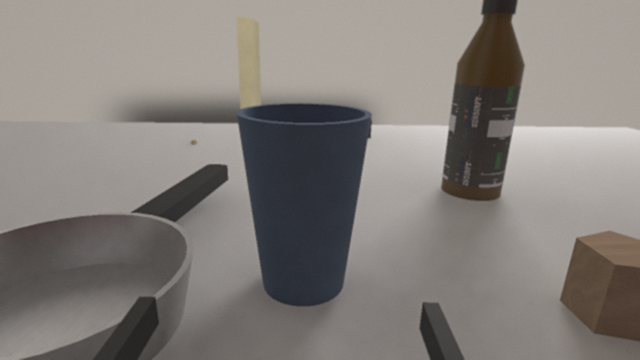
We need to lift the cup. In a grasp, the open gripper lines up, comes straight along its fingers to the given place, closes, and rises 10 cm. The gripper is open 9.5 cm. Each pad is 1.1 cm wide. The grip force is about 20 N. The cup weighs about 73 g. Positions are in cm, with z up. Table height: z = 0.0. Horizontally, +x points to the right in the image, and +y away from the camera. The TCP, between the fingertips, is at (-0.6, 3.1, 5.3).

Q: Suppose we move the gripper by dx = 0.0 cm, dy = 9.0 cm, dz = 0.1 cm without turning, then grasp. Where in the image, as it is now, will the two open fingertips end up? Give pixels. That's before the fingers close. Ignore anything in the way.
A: (220, 207) and (382, 211)

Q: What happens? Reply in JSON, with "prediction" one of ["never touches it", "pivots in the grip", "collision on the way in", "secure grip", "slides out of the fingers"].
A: {"prediction": "secure grip"}

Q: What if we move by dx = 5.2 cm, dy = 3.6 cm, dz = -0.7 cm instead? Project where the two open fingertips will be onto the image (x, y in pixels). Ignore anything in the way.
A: (304, 271) and (510, 275)

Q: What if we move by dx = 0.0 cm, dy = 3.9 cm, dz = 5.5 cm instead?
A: (181, 136) and (410, 141)
